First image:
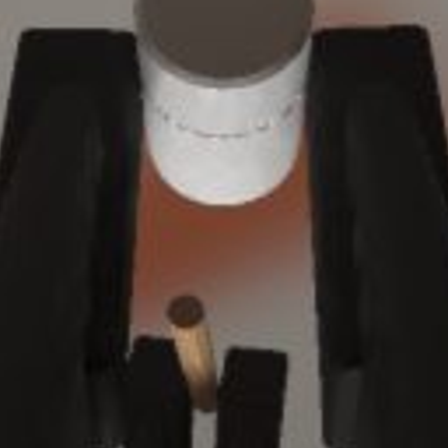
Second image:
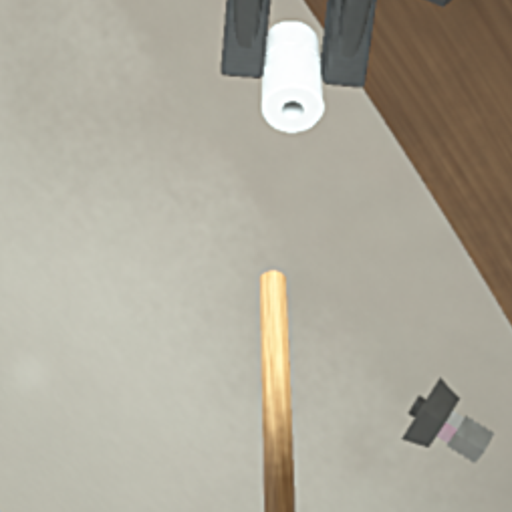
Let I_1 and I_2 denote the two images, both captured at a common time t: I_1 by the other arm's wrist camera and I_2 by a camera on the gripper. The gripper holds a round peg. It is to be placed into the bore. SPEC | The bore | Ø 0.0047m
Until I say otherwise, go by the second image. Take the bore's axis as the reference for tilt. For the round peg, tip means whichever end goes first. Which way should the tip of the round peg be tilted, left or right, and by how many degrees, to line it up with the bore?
Right, 2 degrees
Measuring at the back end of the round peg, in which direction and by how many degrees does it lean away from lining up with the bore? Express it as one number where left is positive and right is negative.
-2°
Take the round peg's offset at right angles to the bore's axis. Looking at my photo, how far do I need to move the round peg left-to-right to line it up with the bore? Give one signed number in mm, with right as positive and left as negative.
+3.8 mm
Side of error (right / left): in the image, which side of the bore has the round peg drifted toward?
Left
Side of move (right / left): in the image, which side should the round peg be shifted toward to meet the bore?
Right
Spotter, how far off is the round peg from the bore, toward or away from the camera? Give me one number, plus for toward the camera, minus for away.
+2.9 mm
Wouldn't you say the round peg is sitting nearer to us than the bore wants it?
Yes
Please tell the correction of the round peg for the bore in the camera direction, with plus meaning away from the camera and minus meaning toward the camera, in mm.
+2.9 mm
